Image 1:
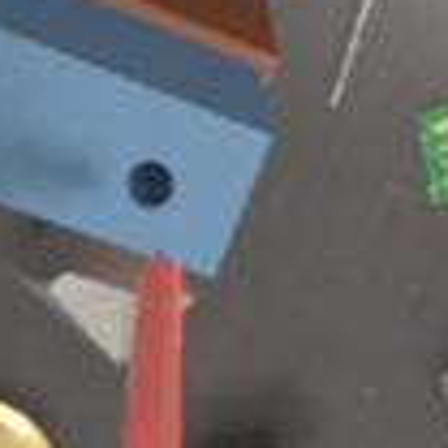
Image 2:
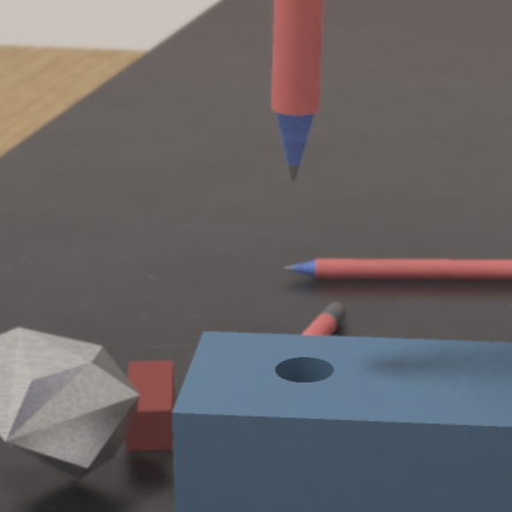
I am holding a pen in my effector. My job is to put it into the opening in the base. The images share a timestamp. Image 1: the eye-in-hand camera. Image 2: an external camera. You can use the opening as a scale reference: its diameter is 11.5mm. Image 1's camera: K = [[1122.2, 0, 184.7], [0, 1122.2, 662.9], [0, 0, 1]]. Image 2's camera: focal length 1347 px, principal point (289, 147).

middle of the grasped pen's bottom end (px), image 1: (161, 251)
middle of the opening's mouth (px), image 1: (150, 185)
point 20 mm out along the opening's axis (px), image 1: (149, 221)
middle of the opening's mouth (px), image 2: (304, 369)
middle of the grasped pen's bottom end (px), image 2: (292, 180)
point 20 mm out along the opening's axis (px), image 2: (304, 273)
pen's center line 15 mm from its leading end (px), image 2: (295, 103)
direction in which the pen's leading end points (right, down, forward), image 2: [-0.03, 0.94, 0.35]
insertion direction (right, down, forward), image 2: [0.00, 0.96, 0.28]
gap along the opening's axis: 40 mm
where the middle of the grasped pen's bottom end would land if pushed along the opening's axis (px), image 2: (293, 376)
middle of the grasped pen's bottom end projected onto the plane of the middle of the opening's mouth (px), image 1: (162, 174)
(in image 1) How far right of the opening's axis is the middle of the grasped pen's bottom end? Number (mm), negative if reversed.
3
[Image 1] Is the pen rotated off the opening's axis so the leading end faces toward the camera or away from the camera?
away
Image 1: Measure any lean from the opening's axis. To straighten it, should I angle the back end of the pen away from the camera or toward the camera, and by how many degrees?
Away from the camera, 5 degrees
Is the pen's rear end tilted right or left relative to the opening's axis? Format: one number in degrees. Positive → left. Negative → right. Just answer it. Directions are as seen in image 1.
1
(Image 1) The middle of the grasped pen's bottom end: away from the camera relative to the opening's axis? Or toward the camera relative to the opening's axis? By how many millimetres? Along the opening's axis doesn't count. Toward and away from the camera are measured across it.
3 mm toward
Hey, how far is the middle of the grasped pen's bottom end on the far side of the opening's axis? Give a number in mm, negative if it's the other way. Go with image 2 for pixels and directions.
-3
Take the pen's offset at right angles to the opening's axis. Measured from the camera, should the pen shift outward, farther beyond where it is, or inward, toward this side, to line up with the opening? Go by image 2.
Outward
